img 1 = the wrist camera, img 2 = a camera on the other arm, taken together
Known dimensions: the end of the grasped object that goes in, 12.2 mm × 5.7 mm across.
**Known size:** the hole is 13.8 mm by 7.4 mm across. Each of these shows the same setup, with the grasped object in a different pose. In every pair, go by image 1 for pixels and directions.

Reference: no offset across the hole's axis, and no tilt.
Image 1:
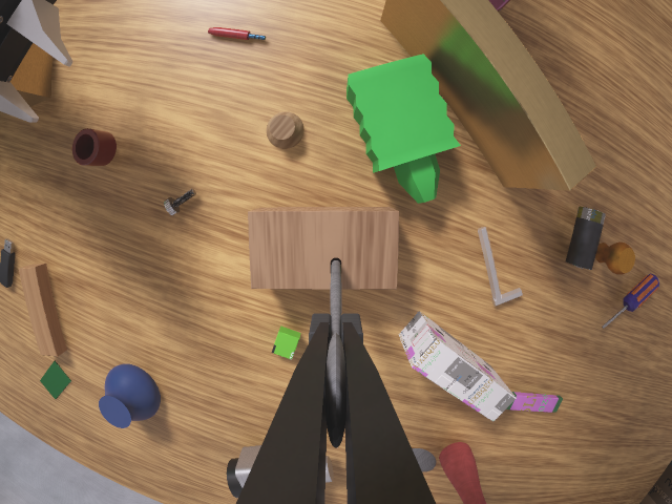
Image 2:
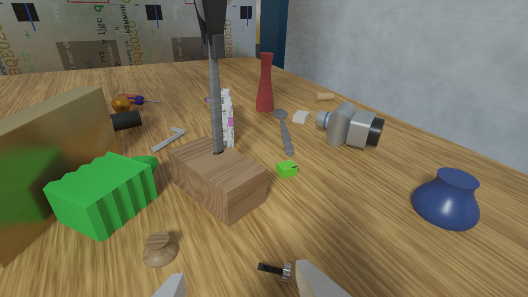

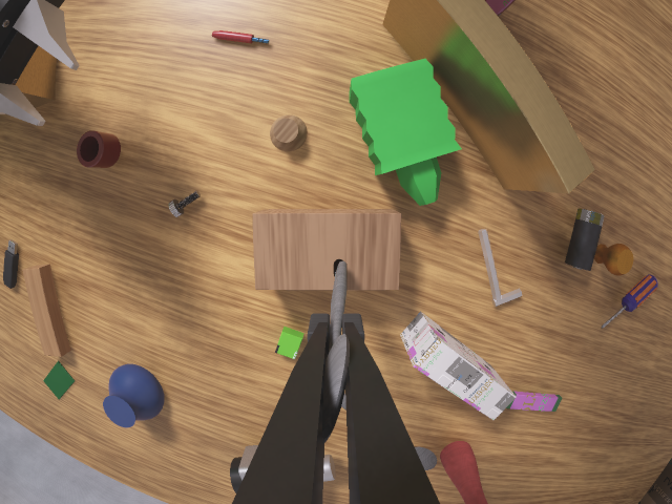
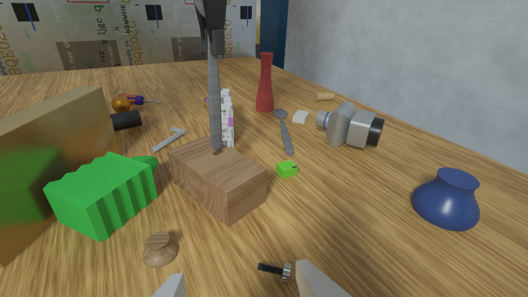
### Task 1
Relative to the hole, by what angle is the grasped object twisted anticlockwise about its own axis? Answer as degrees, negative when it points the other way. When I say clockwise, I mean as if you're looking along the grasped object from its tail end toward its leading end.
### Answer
-17.6
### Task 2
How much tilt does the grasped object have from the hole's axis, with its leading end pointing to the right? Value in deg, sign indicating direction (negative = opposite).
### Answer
1.9
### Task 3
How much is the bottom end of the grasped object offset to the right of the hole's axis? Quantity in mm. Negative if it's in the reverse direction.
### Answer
1.4
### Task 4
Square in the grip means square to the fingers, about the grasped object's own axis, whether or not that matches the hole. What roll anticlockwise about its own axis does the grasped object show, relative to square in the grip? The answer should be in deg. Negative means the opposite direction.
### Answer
-17.6
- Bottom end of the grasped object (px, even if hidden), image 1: x=341, y=268
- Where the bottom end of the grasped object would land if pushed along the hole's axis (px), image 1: x=341, y=267

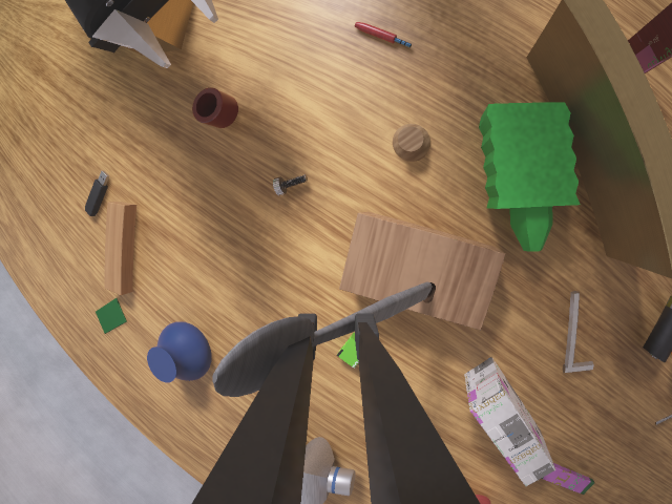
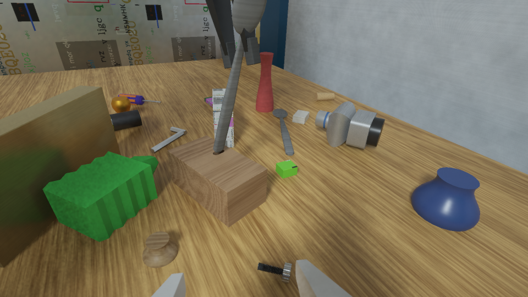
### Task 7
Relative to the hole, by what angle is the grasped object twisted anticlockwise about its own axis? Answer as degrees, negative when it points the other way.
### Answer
-10.4
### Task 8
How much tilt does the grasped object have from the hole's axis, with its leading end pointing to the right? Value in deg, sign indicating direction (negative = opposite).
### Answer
17.7
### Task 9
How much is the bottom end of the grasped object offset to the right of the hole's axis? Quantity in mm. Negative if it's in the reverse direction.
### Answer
-1.0
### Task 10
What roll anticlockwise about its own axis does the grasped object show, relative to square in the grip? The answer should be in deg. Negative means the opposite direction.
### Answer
-25.9
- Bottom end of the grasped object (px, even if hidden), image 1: x=427, y=290
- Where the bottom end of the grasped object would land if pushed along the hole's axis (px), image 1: x=427, y=289

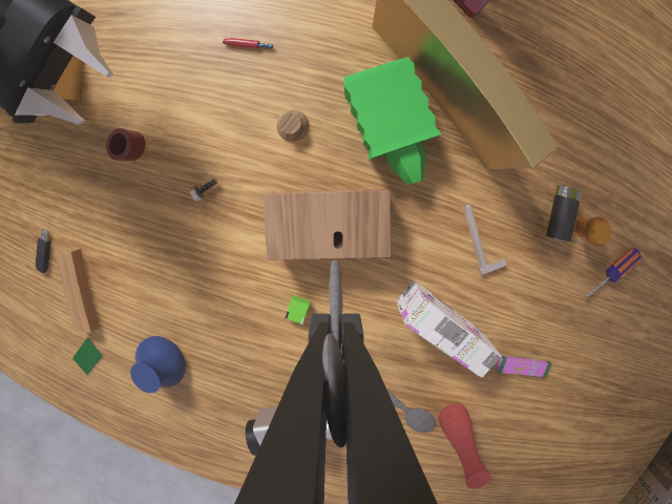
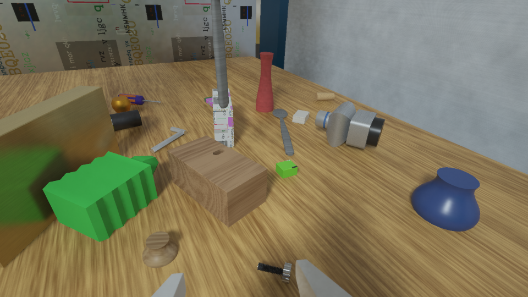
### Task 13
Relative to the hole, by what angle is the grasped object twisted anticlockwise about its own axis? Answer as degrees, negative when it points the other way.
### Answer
7.7
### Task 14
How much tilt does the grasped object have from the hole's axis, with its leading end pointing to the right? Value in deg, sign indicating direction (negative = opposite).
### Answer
-1.8
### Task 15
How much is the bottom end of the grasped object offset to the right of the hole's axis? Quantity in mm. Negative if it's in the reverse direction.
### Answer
-0.1
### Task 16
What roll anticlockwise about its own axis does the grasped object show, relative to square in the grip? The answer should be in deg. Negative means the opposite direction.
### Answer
9.3
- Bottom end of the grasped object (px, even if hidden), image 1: x=335, y=268
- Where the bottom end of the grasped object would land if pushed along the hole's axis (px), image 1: x=337, y=252

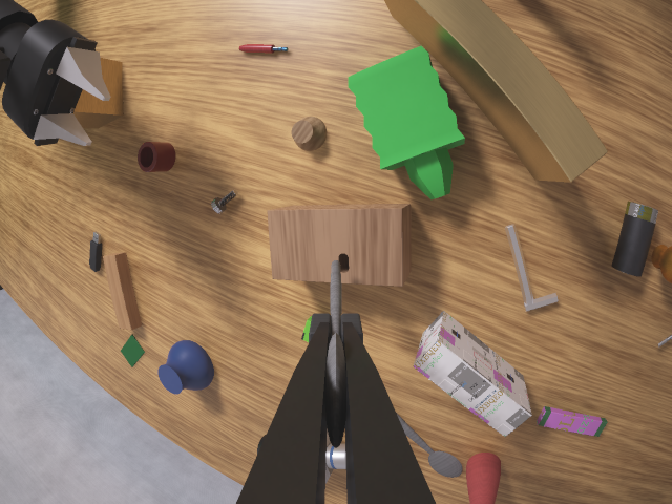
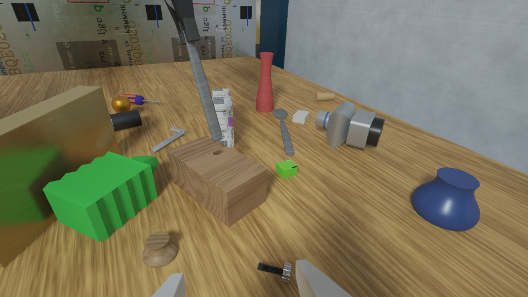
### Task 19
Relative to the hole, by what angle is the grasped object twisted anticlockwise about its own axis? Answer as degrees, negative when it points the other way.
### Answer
-2.3
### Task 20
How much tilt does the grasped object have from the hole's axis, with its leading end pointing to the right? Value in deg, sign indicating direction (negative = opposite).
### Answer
-19.3
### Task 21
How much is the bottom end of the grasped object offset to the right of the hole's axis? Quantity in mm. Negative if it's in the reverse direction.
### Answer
-0.6
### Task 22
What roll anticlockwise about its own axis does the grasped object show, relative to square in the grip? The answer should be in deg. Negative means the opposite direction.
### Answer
0.0
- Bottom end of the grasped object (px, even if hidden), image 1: x=335, y=268
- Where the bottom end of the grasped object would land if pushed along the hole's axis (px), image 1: x=342, y=263
